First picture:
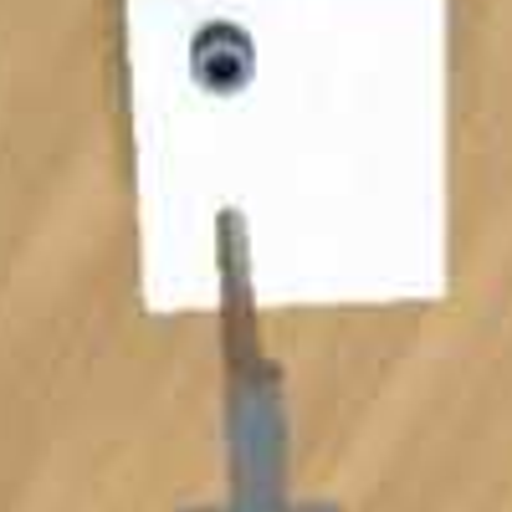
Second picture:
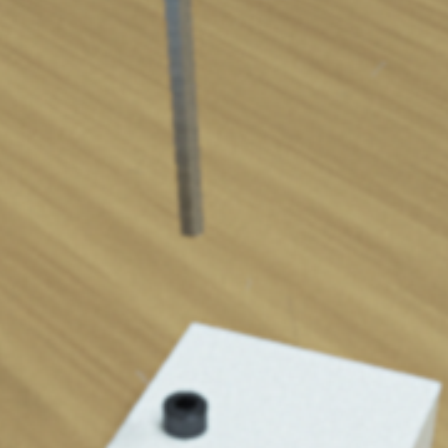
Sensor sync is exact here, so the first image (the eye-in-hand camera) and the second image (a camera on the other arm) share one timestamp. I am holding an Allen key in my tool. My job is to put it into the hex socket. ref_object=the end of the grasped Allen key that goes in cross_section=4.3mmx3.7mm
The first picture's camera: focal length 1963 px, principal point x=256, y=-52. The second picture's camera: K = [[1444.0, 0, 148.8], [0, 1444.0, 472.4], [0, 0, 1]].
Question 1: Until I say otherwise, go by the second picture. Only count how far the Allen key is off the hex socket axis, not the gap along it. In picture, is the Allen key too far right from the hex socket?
Yes

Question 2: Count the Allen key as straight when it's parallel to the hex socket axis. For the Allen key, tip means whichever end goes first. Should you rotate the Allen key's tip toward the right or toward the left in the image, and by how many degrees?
Toward the left, 3°

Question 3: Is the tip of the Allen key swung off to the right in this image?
Yes.

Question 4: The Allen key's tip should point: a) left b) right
a

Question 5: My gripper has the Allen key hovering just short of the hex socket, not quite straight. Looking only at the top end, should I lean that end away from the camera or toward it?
Toward the camera.

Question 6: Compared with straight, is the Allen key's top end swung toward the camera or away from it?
The top end is swung away from the camera.

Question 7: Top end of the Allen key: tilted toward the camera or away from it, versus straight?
Away
